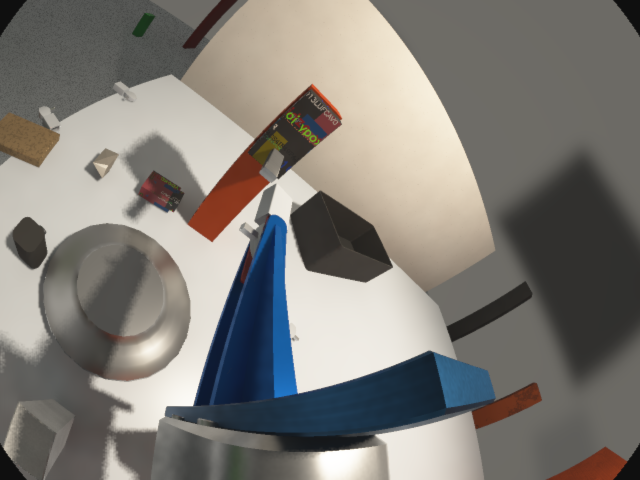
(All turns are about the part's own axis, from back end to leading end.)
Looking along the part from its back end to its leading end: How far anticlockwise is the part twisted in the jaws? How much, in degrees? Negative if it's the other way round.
-15

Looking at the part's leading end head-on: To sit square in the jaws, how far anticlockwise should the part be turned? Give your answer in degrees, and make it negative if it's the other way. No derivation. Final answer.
-15

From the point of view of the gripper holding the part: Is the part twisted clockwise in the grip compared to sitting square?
Yes

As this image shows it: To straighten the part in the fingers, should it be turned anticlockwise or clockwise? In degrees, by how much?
Anticlockwise, 15°
